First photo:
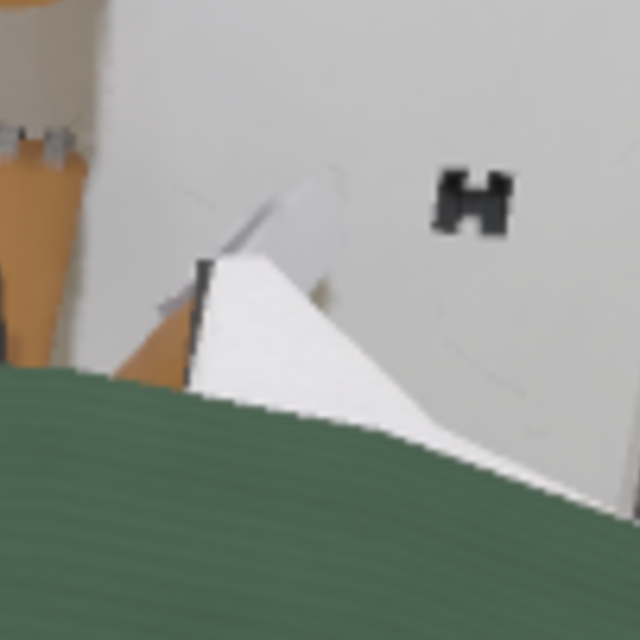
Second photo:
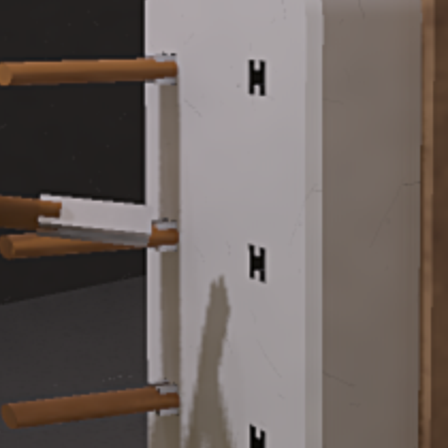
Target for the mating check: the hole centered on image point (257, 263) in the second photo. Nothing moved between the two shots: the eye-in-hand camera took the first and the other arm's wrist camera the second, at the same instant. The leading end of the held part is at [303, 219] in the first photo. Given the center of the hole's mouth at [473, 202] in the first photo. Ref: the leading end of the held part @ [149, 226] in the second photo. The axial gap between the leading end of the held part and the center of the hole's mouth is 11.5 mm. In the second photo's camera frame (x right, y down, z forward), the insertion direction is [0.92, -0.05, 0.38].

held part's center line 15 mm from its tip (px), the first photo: [216, 320]
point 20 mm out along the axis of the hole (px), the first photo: [490, 382]
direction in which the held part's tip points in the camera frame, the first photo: [0.24, -0.17, 0.96]
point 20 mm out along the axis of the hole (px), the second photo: [127, 274]
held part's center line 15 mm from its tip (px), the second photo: [46, 216]
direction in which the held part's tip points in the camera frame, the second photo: [0.99, 0.11, 0.09]
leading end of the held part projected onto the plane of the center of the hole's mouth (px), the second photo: [220, 221]
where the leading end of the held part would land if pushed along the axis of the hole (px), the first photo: [307, 126]
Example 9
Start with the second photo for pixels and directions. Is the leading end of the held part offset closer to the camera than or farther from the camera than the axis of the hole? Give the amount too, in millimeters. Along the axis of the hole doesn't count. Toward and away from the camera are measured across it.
10.5 mm farther
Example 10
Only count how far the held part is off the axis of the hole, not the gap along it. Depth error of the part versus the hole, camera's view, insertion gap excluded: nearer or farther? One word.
farther
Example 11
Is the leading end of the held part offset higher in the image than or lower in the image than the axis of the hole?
higher
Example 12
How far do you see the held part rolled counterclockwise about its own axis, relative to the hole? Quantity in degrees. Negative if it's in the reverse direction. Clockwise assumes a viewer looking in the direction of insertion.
34
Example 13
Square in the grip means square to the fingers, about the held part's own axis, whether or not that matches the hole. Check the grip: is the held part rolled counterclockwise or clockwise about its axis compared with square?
counterclockwise
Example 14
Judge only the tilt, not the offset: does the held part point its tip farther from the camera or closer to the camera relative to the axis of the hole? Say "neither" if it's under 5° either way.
closer
